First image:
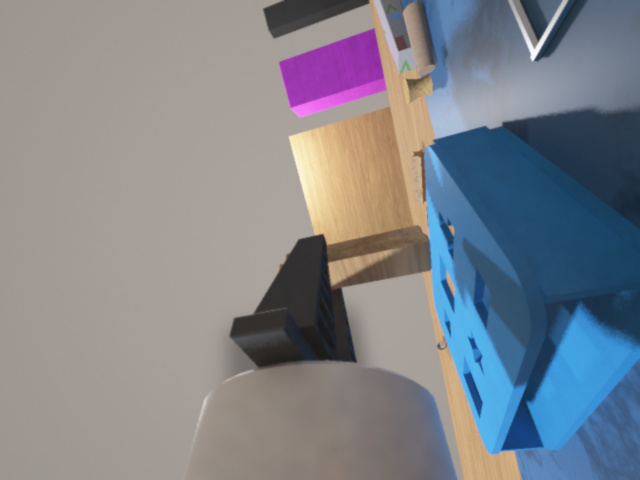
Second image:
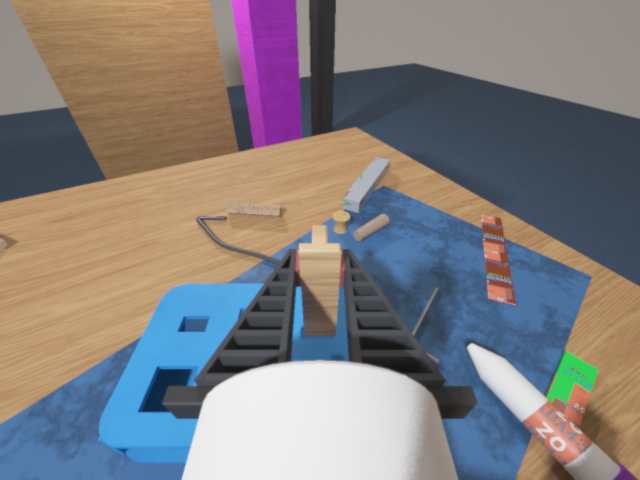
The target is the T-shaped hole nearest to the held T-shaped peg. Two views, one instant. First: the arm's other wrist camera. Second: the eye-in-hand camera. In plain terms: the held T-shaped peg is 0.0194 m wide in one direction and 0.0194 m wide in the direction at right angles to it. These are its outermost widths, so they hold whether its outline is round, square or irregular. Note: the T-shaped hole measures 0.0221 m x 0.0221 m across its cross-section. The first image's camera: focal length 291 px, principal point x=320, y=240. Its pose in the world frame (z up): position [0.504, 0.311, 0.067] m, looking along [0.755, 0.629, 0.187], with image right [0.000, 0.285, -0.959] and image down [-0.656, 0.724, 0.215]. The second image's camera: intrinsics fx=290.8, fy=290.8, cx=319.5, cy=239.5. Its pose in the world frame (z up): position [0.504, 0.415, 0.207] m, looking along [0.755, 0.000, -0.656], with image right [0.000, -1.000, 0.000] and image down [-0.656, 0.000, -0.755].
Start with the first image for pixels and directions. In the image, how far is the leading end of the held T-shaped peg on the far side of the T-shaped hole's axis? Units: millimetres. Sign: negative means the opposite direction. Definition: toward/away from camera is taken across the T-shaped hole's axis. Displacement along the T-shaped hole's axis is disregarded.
-6.4
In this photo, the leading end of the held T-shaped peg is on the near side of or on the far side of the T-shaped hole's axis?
Near side
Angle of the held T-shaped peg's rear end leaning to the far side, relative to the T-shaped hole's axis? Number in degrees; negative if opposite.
0
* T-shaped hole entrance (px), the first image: x=446, y=231
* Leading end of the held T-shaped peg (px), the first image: x=425, y=242
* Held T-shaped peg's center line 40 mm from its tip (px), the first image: x=345, y=259
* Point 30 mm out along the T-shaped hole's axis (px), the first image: x=385, y=243
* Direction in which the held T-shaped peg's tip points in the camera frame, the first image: [0.96, -0.21, -0.19]
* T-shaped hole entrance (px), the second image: x=317, y=323
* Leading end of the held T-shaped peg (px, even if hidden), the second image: x=320, y=323
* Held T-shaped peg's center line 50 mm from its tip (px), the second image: x=320, y=269
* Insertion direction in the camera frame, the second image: [0.00, 0.75, 0.66]
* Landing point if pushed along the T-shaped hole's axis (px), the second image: x=320, y=333
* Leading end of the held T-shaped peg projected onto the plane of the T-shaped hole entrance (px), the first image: x=450, y=237
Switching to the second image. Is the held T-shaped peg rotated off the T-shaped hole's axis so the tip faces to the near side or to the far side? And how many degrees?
0°
